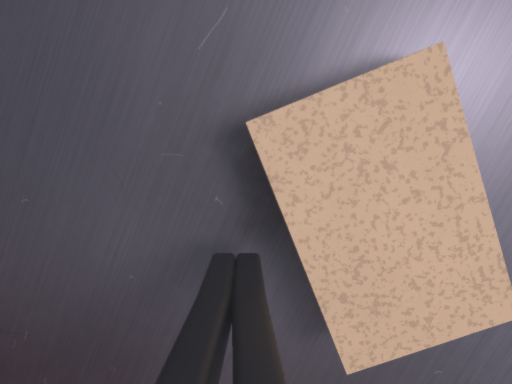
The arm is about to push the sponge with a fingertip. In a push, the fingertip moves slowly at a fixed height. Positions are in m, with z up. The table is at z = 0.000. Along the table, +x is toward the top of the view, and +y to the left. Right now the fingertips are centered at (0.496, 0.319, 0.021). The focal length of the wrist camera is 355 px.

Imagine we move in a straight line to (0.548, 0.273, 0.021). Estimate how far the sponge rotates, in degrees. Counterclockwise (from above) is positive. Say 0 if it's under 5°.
-40
